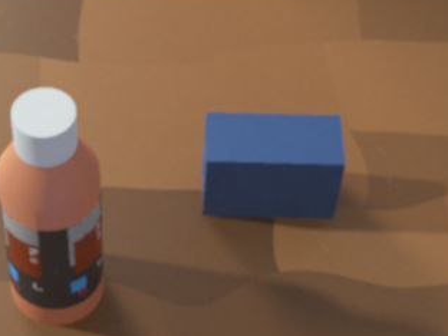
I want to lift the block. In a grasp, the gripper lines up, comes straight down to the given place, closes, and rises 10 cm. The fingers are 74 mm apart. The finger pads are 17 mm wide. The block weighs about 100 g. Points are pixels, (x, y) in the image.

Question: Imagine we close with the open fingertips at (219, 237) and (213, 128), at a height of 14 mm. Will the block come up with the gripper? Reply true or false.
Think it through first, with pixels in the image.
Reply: Way in: clear.
The fingers overlap it by 34 mm from their tips.
Width at the pads: 33 mm
Once gripped, the pads press on it head-on.
Weight: about 100 g
Center of mass: (270, 166), 31 mm horizontally from the middle of where it's gripped
The pads can hold that.
Answer: true
